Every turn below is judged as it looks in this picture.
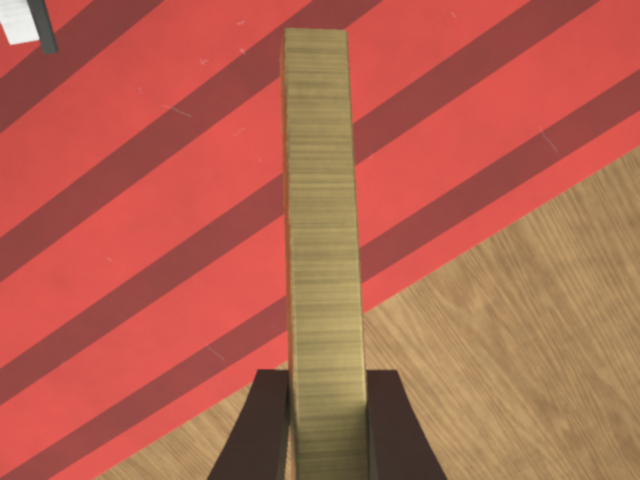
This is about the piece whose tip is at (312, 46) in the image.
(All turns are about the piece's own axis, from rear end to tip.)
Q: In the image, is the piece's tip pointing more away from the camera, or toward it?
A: away
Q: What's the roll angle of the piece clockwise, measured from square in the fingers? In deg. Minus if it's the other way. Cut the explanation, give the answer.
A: 7.8
